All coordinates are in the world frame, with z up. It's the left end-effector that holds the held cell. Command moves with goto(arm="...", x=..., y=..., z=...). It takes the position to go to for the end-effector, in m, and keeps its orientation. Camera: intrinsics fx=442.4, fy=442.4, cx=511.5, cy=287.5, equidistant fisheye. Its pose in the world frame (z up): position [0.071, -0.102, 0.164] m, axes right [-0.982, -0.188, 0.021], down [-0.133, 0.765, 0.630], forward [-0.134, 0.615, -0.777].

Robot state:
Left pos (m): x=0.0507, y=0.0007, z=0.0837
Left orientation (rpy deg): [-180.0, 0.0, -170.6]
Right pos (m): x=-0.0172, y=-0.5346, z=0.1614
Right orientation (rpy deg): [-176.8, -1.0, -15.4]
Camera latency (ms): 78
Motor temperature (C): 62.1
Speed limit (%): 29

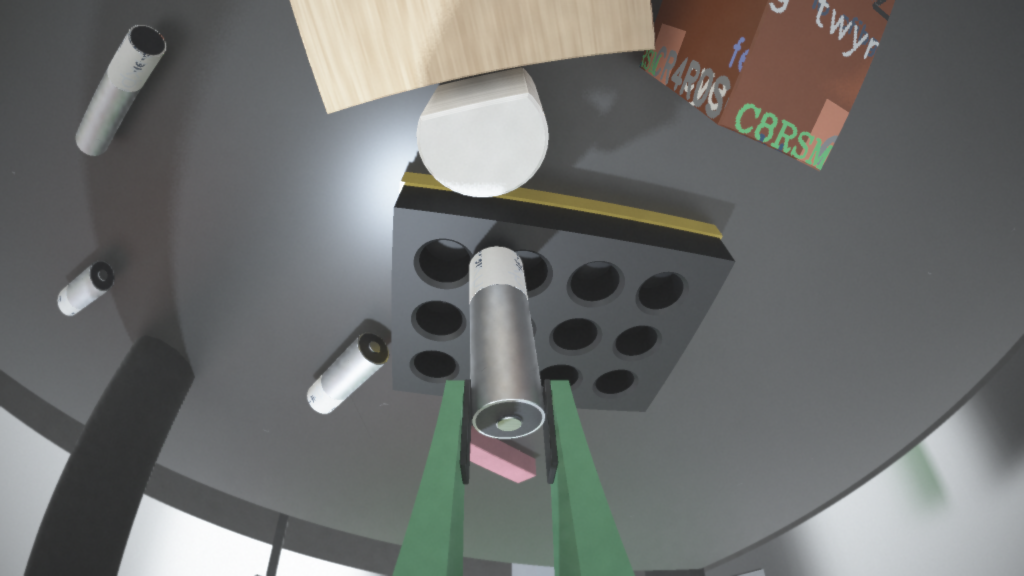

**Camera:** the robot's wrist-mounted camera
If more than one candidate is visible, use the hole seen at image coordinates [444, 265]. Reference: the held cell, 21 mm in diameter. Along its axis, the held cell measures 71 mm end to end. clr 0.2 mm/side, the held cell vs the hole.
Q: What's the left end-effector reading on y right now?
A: 0.0007 m
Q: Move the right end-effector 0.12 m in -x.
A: goto(arm="right", x=-0.1372, y=-0.5346, z=0.1614)
